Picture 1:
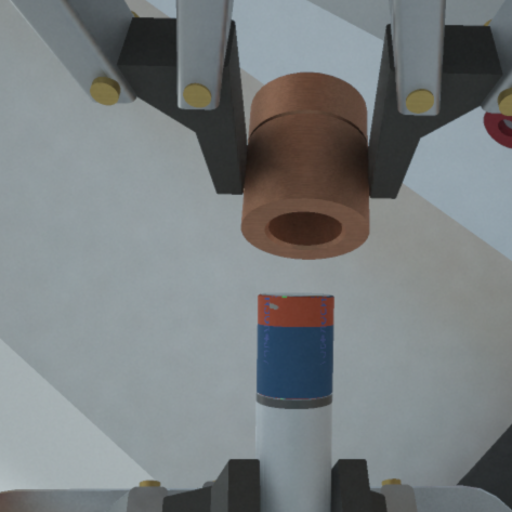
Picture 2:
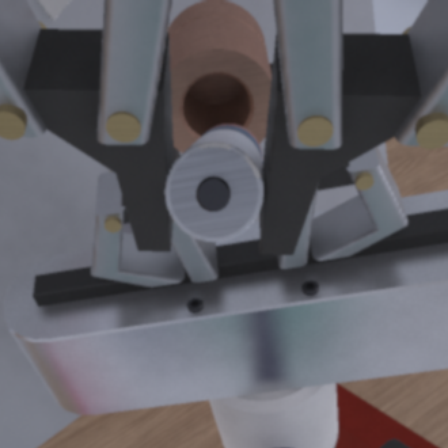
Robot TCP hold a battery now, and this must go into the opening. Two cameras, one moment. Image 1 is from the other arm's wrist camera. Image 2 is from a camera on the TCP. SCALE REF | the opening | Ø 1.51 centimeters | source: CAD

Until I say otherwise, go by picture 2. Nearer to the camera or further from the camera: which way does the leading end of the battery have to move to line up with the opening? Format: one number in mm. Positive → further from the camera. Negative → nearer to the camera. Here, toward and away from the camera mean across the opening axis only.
-4
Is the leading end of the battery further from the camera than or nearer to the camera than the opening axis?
Further
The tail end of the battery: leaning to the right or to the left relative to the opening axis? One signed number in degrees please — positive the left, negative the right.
3
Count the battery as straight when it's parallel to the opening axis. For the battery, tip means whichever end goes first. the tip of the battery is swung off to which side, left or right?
right
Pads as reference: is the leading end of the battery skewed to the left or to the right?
Right
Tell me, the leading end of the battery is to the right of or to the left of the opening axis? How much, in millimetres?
Right, 2 mm
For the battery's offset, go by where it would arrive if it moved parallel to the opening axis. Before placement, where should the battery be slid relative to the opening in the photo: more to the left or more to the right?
It should be slid more to the left.
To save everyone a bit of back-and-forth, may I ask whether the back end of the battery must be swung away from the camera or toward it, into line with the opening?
Away
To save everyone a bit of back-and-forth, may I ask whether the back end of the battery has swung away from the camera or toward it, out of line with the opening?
Toward
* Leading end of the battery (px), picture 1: [296, 293]
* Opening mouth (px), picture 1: [305, 232]
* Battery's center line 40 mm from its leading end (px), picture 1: [292, 507]
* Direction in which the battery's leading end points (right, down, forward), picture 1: [0.02, -1.00, -0.01]
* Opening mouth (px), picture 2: [216, 109]
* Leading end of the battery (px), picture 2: [228, 159]
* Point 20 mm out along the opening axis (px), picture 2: [219, 154]
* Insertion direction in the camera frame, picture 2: [0.01, -0.71, 0.71]
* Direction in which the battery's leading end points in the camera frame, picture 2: [0.10, -0.36, 0.93]
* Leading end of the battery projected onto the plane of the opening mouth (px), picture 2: [225, 125]
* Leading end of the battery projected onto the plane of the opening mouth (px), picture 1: [298, 222]
